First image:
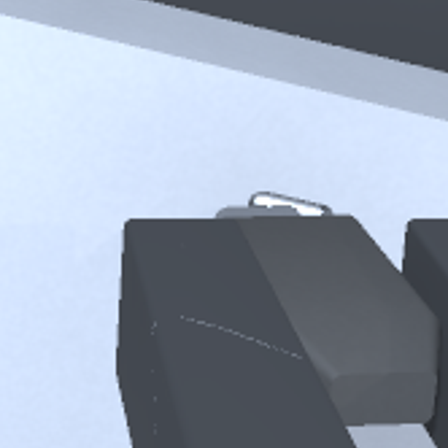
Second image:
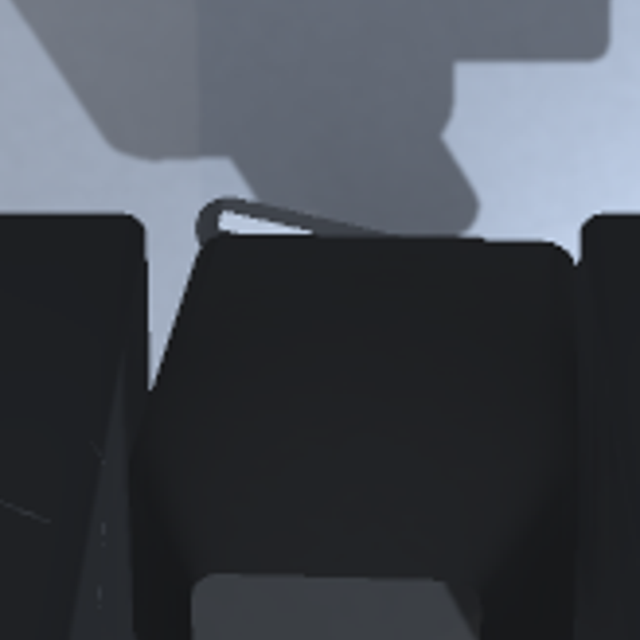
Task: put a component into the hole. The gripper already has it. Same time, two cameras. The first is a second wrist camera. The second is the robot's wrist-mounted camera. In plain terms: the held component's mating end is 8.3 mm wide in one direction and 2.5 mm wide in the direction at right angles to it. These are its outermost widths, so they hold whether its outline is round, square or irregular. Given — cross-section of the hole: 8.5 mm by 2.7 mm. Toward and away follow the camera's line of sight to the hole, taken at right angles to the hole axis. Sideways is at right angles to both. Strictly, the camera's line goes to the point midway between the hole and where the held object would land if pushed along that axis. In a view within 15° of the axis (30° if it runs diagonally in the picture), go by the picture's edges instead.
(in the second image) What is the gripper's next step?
Swing the component's rear end 4 degrees right, pivoting on its tip. Roll it 14 degrees clockwise, as seen from its rear end. Move the component 4 mm left. Then slide it straight in.
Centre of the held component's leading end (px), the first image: [256, 216]
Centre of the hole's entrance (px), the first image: [290, 210]
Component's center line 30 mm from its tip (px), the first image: [373, 386]
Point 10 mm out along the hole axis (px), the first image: [320, 257]
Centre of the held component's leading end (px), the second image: [396, 261]
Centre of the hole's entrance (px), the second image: [301, 246]
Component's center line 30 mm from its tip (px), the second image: [340, 620]
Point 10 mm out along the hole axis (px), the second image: [295, 347]
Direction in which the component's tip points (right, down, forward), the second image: [0.07, -0.35, 0.93]
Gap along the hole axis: 1 mm
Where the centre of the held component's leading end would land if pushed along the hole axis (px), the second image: [396, 247]
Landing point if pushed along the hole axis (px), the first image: [252, 210]
